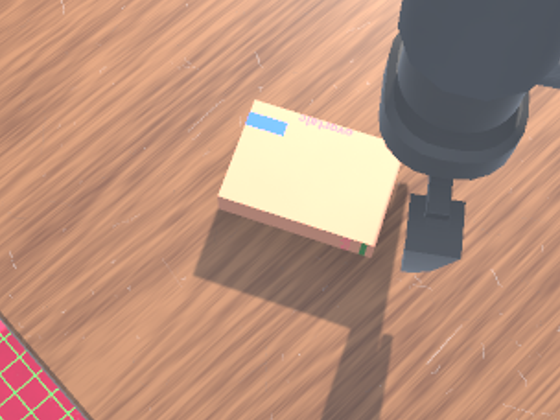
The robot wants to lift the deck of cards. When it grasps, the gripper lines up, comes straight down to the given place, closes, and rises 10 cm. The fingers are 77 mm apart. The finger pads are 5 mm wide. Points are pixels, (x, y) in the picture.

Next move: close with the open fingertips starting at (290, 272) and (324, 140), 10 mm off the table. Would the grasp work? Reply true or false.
false
